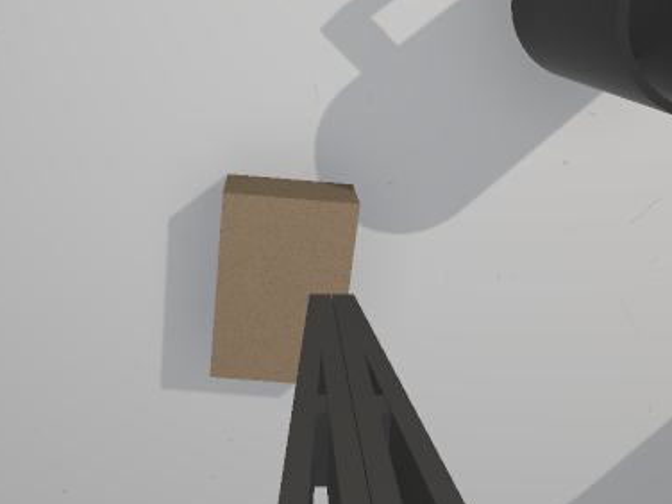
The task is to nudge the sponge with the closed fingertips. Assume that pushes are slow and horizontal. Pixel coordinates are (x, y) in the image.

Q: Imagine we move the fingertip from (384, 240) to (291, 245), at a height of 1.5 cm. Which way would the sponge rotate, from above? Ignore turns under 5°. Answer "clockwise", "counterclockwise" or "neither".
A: counterclockwise
